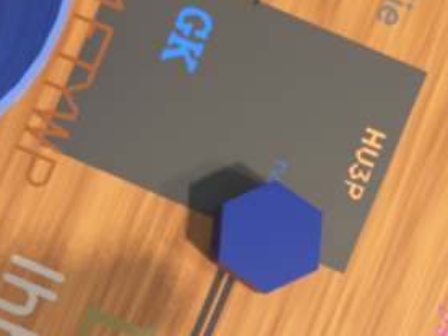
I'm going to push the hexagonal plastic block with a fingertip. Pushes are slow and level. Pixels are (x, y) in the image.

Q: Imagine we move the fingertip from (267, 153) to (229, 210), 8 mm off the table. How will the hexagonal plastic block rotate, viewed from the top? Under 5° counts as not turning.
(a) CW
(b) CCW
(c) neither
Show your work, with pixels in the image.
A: In the image, it goes mostly down.
The center of mass is at (264, 237).
The push's line passes left of the center of mass.
Pushing down, left of the center of mass, turns it counterclockwise.
Answer: b
